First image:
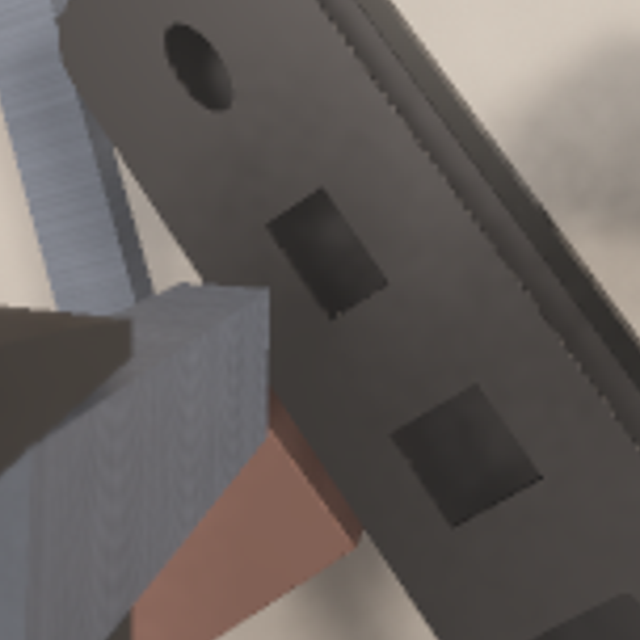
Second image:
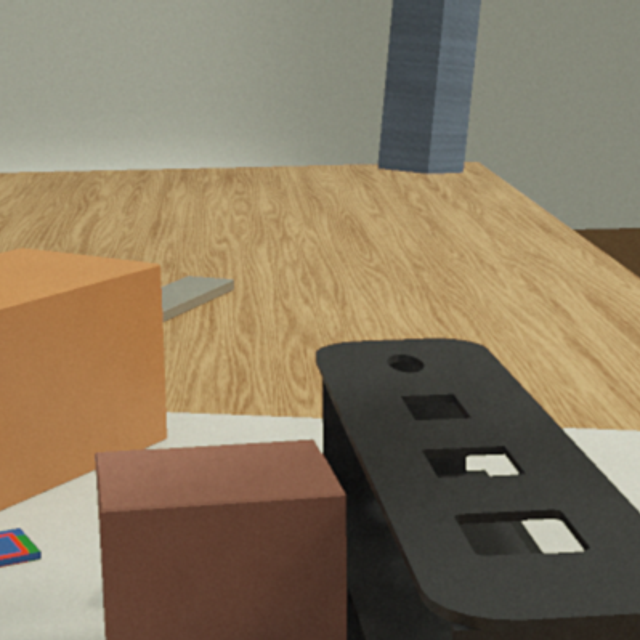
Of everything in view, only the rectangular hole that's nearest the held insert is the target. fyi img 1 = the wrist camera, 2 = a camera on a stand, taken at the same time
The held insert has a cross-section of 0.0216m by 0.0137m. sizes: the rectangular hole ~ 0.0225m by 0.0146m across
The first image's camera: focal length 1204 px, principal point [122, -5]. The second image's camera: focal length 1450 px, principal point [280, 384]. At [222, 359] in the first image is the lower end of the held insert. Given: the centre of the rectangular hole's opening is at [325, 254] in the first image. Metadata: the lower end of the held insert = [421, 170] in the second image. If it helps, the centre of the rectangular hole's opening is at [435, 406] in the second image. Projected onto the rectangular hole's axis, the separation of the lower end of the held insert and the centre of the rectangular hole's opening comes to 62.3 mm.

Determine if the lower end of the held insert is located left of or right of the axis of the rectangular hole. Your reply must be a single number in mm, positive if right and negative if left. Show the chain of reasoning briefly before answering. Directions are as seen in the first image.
Tip at [222, 359], rectangular hole at [325, 254]
Gap along the axis ≈ 62.3 mm
Pushed straight in, it lands at [310, 270]
Its miss has a component of 15.2 px left
Scale that way ≈ 5.03 px/mm
Offset = 15.2 / 5.03 = 3.0 mm
Answer: -3.0

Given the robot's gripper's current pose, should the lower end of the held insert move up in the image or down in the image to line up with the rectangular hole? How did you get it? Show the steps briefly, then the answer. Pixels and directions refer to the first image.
Tip at [222, 359], rectangular hole at [325, 254]
Gap along the axis ≈ 62.3 mm
Pushed straight in, it lands at [310, 270]
Its miss has a component of 17.9 px down in the image
Scale that way ≈ 5.05 px/mm
Offset = 17.9 / 5.05 = 3.5 mm
Answer: up

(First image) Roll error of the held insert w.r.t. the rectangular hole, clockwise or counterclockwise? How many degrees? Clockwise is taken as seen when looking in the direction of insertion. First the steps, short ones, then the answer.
Across its tip, its midline runs from [221, 433] to [224, 285]
Matched to the rectangular hole, that would run from [263, 423] to [183, 296]
So it's rolled about 36° clockwise
Answer: clockwise, 36 degrees
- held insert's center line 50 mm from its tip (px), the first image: [118, 442]
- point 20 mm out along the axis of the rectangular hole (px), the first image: [303, 276]
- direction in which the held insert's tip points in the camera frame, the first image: [0.31, 0.10, 0.95]
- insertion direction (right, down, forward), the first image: [0.36, 0.00, 0.93]
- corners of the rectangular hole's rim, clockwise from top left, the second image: [400, 396], [453, 393], [471, 418], [415, 420]
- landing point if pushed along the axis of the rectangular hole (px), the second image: [418, 408]

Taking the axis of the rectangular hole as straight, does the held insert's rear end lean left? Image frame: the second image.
no
